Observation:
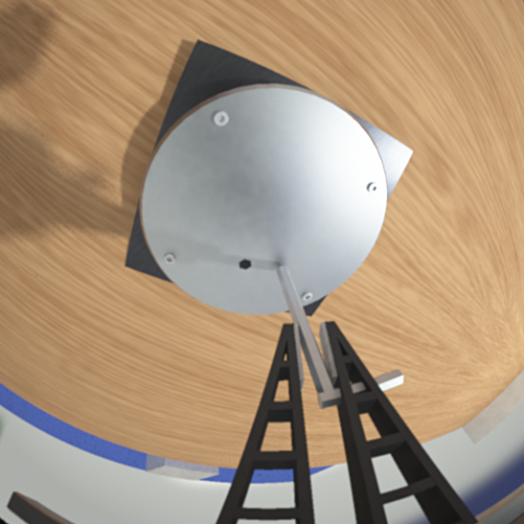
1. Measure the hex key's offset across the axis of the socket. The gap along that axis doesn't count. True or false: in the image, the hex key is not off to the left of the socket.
True

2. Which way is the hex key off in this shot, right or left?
It's off to the right.

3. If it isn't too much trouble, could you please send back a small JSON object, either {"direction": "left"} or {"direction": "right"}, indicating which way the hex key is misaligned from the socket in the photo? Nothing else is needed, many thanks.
{"direction": "right"}

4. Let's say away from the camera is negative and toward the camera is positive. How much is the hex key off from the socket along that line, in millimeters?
-5.1 mm

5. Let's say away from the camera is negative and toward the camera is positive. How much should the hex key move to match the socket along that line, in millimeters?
+5.1 mm

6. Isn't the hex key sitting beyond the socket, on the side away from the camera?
Yes

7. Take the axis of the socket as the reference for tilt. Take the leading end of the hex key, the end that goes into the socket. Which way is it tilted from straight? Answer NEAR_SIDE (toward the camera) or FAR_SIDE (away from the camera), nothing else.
FAR_SIDE

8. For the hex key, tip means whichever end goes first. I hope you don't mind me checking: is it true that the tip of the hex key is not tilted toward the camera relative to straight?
Yes
